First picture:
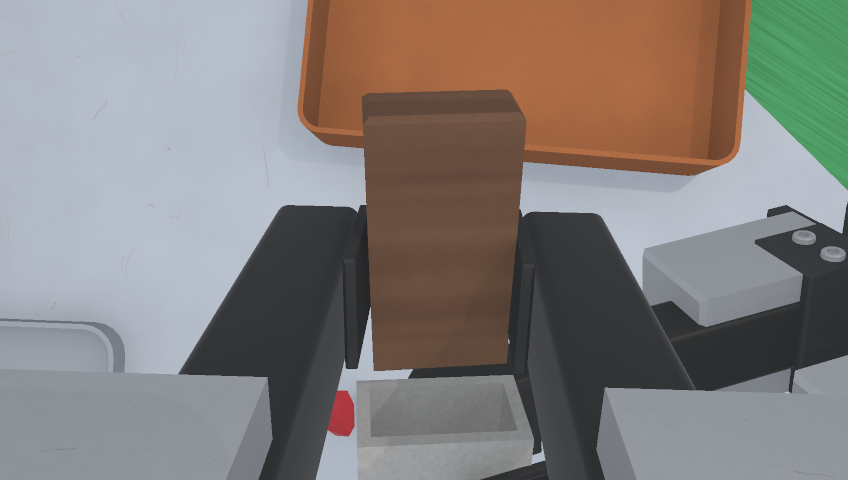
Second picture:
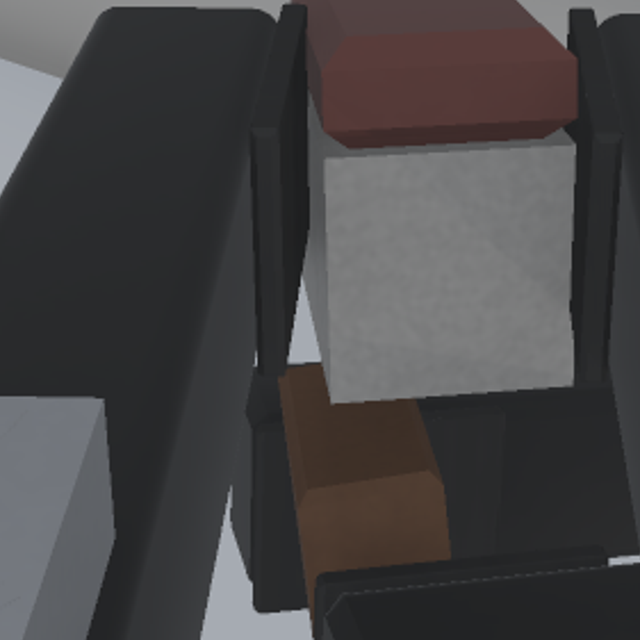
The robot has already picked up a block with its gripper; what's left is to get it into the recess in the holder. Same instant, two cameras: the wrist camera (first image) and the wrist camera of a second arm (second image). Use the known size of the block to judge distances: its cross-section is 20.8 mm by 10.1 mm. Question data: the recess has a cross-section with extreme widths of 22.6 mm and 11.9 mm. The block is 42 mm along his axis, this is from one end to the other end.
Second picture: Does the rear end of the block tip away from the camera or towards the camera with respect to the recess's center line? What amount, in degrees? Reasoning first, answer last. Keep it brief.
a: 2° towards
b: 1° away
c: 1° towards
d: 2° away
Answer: Tip at (353, 415)
10 mm back along its center line: (367, 532)
If it were straight, that would be at (356, 536)
The difference has a component of 2.5 px away from the camera
At about 6.74 px/mm, that's 2.5 / 6.74 = 0.4 mm
Its rear end leans asin(0.4 / 10) = 2° that way, so its tip points towards the camera
Final answer: d
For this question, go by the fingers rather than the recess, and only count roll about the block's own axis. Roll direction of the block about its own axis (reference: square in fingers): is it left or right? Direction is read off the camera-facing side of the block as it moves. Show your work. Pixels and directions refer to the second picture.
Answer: Across its tip, its midline runs from (296, 424) to (409, 407)
Square in the fingers, that would run from (297, 427) to (407, 404)
So it's rolled about 7° left
Final answer: Left
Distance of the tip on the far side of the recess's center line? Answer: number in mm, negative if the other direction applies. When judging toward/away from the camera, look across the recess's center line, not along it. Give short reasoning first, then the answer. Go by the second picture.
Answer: The second picture: tip at (353, 415), recess at (422, 317)
The first picture: tip at (437, 350), recess at (440, 408)
Let g be the gap along the axis, d the offset away from the second picture's camera, and s the offset to the right in the second picture
s ≈ -5.3 mm
In the second picture it looks 7.2 mm out along the axis: 0.92 g - 0.38 d - 0.01 s = 7.2
In the first picture it looks -1.0 mm across the axis (right is positive): -0.97 d + 0.26 s = -1.0
Solving: g = 7.6 mm, d = -0.4 mm
Final answer: -0.4
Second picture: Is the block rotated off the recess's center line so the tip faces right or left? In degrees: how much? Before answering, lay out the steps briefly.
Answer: Tip at (353, 415)
10 mm back along its center line: (367, 532)
If it were straight, that would be at (356, 536)
The difference has a component of 10.8 px right
At about 13.14 px/mm, that's 10.8 / 13.14 = 0.8 mm
Its rear end leans asin(0.8 / 10) = 5° that way, so its tip points left
Final answer: Left, 5°
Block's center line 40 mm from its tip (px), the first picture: (441, 116)
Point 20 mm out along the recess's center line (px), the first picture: (445, 301)
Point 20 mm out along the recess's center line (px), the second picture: (425, 559)
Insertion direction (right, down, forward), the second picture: [-0.02, -0.96, -0.27]
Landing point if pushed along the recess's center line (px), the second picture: (350, 320)
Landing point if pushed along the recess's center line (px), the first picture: (435, 387)
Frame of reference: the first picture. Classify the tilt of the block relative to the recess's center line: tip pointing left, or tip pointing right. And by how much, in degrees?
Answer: Right, 1°
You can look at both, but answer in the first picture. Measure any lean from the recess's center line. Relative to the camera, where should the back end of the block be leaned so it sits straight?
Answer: Away from the camera
